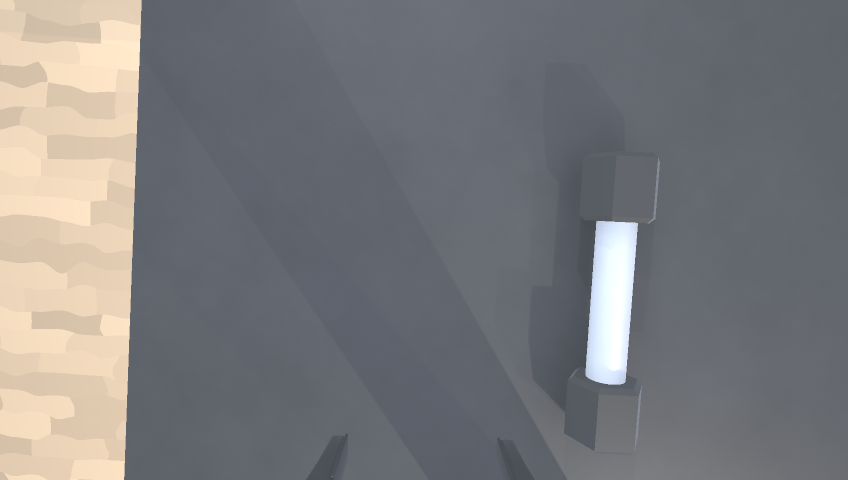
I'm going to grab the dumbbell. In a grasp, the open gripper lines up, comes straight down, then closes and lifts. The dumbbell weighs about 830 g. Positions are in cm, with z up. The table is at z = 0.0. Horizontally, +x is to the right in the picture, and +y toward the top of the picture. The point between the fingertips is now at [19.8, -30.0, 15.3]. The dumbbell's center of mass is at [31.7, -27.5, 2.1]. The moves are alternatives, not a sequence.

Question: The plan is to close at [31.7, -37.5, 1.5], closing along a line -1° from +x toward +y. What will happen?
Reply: The fingers miss it, and close on air.

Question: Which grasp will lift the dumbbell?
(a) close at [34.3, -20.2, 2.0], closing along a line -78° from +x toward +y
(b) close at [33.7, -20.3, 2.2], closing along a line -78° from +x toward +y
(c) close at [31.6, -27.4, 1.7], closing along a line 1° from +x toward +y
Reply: (c)

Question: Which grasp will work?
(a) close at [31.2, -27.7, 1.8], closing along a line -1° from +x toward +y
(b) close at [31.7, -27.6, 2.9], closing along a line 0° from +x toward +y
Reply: (a)

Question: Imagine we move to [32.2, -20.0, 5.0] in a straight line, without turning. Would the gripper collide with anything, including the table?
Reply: No
